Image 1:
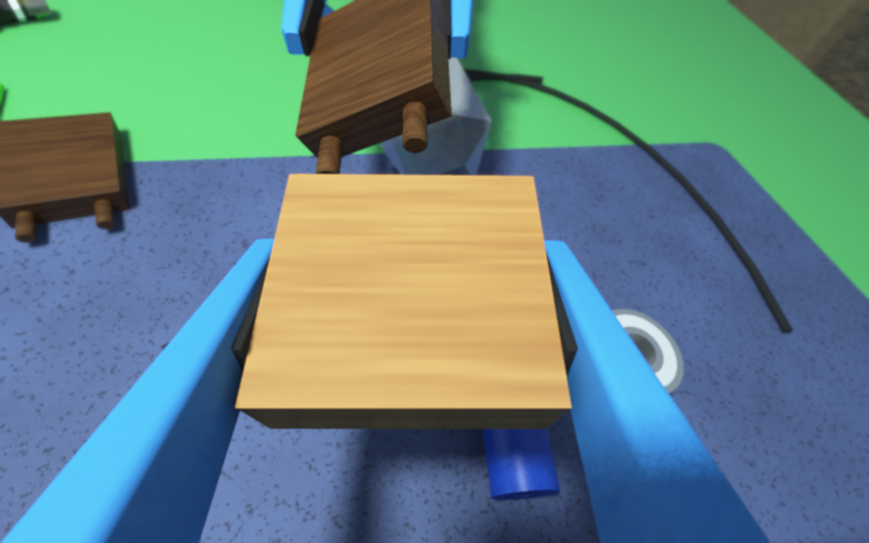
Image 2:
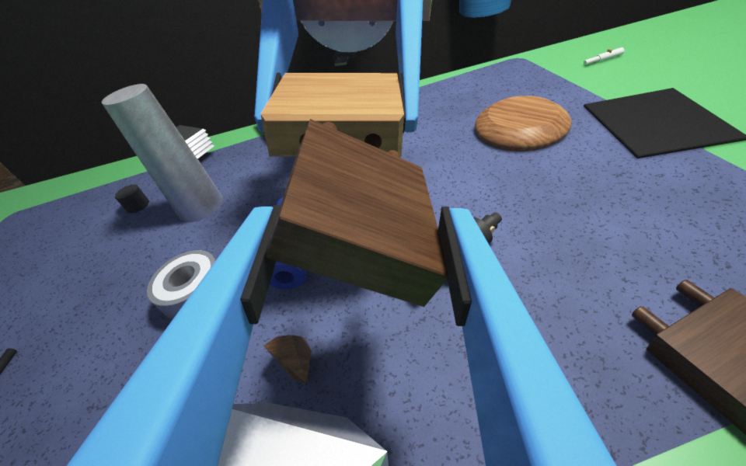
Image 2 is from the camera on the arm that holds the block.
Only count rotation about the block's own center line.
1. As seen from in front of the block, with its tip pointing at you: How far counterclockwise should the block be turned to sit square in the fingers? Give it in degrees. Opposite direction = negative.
-25

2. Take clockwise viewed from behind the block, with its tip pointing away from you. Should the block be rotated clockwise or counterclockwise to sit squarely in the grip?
counterclockwise

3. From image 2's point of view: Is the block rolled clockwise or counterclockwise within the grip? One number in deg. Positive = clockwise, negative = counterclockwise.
25
